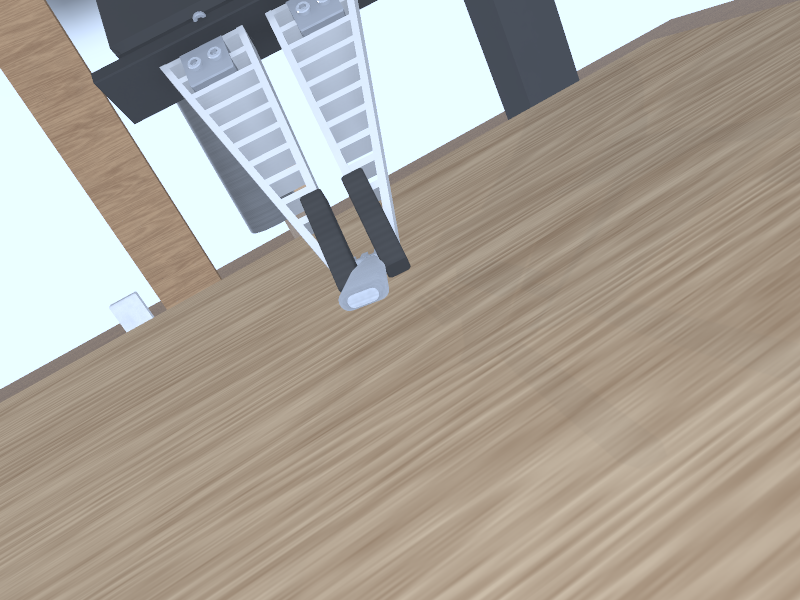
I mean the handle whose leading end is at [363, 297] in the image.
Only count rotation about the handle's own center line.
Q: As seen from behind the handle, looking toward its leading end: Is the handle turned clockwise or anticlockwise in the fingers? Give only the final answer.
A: Anticlockwise
